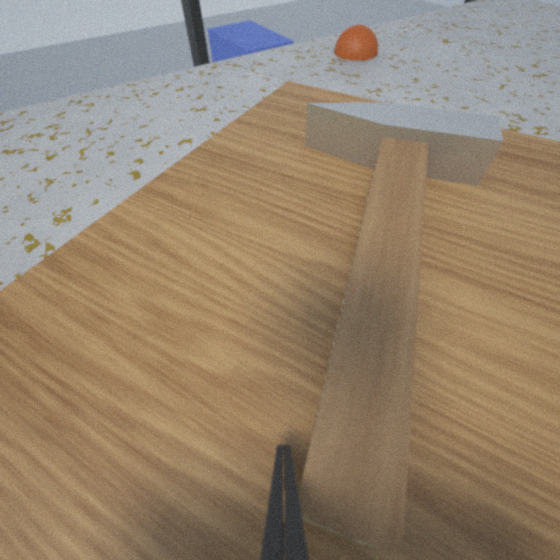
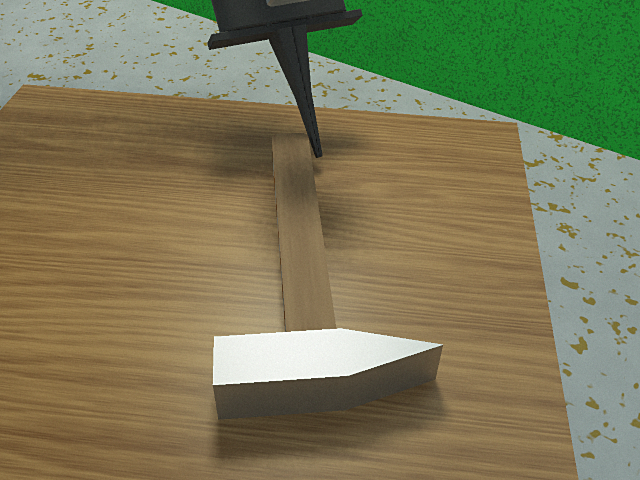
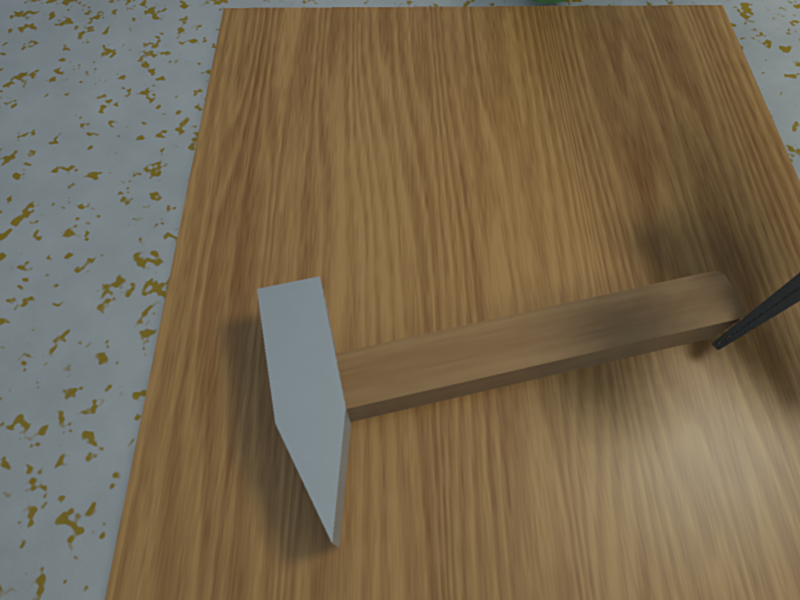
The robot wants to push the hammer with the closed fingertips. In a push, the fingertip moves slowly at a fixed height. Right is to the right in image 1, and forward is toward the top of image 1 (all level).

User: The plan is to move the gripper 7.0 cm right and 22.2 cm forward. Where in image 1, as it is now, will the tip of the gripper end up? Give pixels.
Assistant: (372, 125)

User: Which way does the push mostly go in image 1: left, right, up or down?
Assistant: up

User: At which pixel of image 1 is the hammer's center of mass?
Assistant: (407, 150)

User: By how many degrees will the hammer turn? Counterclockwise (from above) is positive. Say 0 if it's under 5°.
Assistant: -27

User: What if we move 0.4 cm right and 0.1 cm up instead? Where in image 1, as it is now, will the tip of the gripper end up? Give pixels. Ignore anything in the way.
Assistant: (296, 451)

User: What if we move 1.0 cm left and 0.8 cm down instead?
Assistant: (255, 454)

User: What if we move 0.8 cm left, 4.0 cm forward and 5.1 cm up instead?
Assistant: (254, 261)

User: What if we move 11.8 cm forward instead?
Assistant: (281, 217)

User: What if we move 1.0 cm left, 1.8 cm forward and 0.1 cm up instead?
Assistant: (256, 397)
